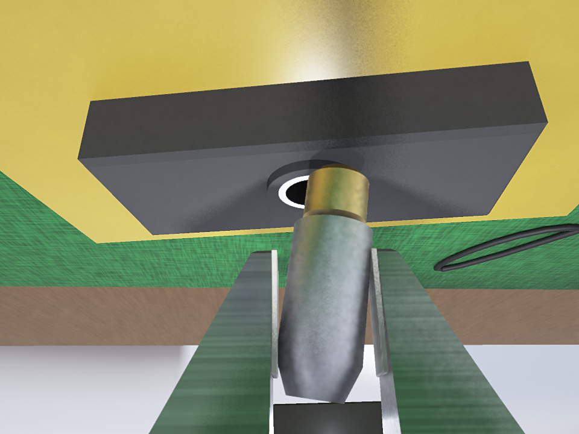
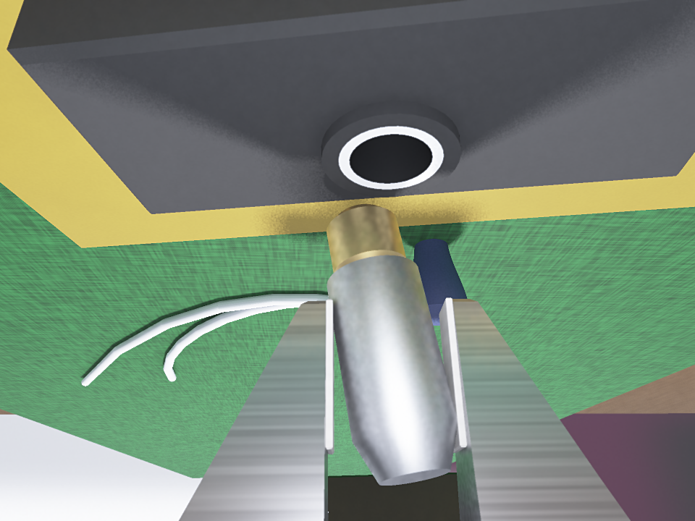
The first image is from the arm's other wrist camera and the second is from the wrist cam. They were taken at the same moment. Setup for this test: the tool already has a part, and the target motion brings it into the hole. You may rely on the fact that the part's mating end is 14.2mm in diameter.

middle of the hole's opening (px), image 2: (390, 160)
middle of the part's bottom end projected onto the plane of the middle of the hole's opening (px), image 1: (338, 162)
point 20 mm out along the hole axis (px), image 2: (396, 261)
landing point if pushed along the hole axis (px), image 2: (359, 205)
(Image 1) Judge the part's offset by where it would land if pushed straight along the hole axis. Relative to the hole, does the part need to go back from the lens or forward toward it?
Back from the lens, 14.5 mm.
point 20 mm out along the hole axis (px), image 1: (316, 264)
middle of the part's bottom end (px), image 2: (359, 218)
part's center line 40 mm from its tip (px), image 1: (320, 350)
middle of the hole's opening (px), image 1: (313, 193)
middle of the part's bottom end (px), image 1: (339, 173)
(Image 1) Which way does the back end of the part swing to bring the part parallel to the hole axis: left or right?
right
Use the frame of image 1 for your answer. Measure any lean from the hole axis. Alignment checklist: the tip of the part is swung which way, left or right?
right
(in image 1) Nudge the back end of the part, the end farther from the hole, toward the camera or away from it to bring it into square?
Toward the camera
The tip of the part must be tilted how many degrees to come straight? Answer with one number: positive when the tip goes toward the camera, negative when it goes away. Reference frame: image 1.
-4°
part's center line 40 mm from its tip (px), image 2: (402, 417)
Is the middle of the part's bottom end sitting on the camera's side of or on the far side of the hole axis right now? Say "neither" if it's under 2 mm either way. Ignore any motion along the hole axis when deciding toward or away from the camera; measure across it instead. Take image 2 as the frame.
far side
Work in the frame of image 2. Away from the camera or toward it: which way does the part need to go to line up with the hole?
toward
